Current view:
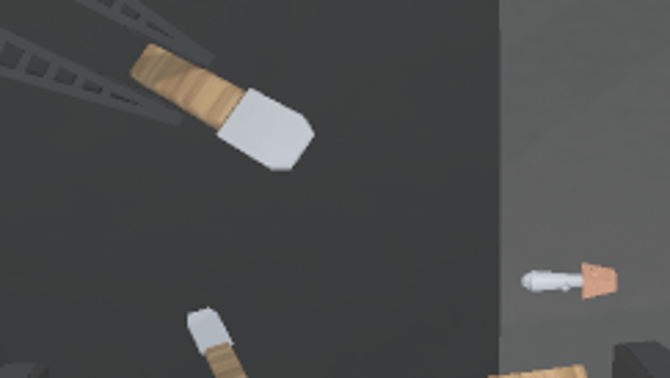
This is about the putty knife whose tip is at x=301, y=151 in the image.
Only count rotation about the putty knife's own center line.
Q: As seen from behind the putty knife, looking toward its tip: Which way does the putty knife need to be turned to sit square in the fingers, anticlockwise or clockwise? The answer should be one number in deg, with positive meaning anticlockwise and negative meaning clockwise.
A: -12
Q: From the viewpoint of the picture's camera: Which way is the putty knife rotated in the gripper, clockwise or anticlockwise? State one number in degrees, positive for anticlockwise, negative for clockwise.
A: -12
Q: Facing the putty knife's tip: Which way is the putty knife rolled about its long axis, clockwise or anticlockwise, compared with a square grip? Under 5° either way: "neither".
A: Clockwise
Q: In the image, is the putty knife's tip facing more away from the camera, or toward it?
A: Toward
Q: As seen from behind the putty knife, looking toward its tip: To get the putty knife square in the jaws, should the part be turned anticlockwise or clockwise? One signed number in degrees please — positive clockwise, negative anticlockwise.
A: 12
